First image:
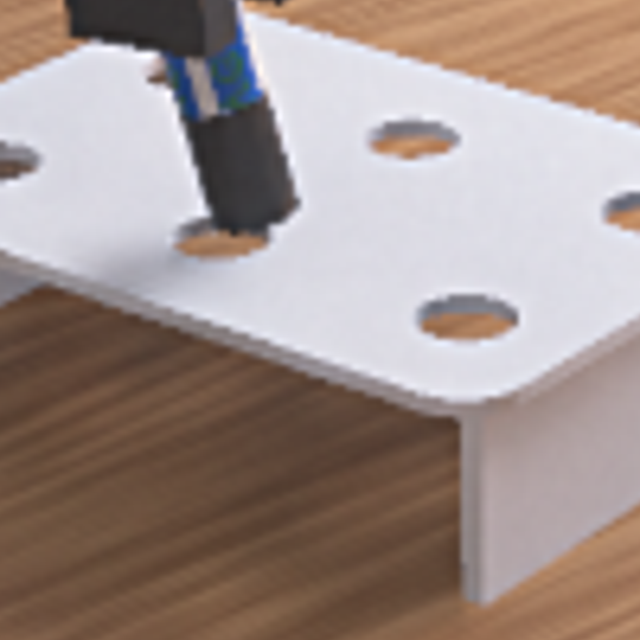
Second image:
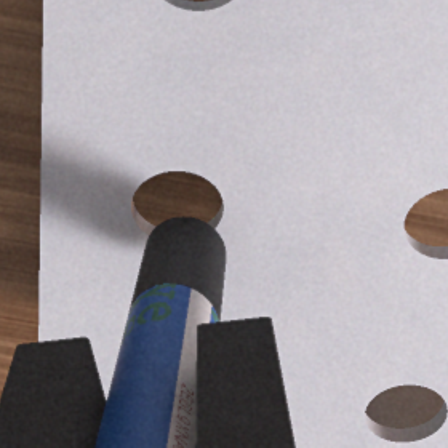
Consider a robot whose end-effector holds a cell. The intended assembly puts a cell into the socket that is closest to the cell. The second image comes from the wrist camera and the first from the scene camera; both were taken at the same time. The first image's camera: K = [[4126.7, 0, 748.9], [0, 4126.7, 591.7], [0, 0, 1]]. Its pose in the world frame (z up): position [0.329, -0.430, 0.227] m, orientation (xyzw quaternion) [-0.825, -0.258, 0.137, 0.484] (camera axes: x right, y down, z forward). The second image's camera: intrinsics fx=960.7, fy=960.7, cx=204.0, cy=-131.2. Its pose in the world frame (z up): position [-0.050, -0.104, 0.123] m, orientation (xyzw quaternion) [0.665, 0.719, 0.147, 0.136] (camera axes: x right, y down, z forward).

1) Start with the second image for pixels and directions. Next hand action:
Swing the cell's rear end 4.9° to the right and 13.1° away from the viewer, pivoting on its tip. Shift the cell 1.3 mm to the left and 4.5 mm toward the viewer. Then slide it straight in.
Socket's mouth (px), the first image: (220, 237)
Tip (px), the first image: (257, 217)
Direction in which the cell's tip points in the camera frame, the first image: [0.21, 0.87, 0.44]
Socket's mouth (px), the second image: (177, 207)
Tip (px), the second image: (185, 252)
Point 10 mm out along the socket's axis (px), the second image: (175, 267)
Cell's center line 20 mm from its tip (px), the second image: (167, 357)
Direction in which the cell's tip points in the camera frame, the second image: [0.08, -0.17, 0.98]
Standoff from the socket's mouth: 3.1 mm
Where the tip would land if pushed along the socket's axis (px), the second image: (186, 234)
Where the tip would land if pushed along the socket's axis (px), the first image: (257, 242)
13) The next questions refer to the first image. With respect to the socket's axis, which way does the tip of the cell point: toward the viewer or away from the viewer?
Toward
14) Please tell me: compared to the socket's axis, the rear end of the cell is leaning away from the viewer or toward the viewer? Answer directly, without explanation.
Away
